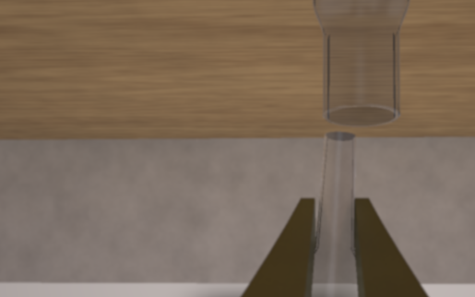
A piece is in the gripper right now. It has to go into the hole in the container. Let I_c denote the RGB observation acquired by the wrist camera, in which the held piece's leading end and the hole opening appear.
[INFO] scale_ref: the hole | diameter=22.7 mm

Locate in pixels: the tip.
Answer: (340, 135)
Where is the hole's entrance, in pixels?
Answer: (361, 117)
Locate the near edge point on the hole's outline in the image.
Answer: (362, 106)
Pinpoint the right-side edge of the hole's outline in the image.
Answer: (395, 116)
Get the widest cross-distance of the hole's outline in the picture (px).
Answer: 68 px
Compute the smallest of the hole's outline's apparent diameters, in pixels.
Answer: 19 px
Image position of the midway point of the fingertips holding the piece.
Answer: (334, 216)
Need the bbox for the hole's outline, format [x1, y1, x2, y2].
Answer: [327, 106, 395, 126]
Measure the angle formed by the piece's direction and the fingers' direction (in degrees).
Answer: 59.7 degrees
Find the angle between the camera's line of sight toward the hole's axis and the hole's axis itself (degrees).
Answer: 74.0 degrees
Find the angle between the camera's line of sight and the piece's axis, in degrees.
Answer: 76.4 degrees
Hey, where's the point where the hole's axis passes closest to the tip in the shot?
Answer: (361, 136)
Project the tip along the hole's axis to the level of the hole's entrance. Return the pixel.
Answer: (340, 116)
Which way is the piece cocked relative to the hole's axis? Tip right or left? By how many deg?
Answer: right, 2.9 degrees
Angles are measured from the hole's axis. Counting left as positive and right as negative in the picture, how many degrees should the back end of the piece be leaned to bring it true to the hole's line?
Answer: -2.9°
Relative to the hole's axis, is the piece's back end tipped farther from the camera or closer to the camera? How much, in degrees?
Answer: 0.0 degrees
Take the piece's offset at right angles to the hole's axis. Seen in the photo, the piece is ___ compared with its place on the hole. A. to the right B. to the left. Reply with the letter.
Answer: B
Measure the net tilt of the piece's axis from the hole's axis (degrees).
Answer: 2.9 degrees
